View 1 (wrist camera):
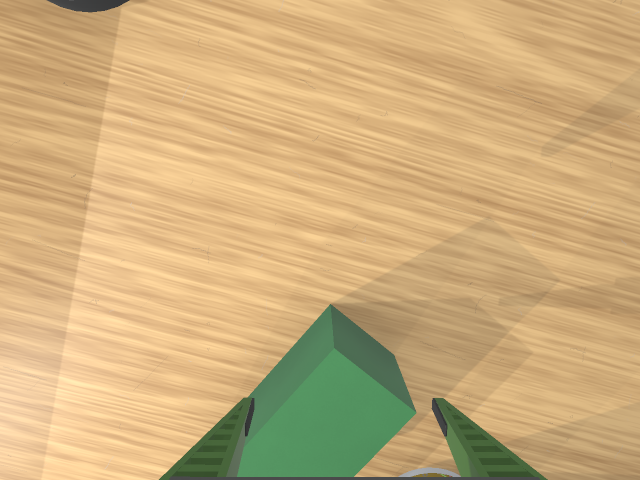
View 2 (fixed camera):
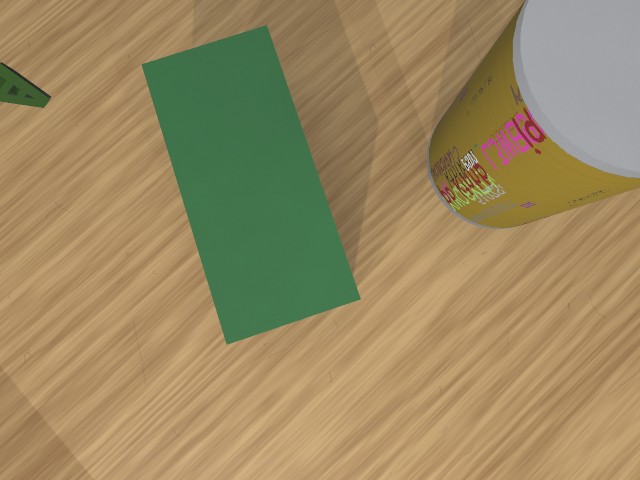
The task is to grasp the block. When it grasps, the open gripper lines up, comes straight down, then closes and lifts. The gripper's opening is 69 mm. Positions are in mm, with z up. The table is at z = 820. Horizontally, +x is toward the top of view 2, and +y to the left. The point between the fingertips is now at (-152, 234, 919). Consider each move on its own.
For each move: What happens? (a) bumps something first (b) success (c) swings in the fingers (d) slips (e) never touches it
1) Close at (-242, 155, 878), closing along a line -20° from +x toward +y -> d
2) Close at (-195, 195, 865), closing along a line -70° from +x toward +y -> b
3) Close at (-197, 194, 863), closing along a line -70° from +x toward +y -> b
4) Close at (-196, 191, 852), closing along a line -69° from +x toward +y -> b
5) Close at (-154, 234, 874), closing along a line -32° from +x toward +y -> d
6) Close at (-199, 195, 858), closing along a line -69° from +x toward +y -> b
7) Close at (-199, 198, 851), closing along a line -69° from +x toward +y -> b
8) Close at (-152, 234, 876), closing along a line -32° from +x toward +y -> d
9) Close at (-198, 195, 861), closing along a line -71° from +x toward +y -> b
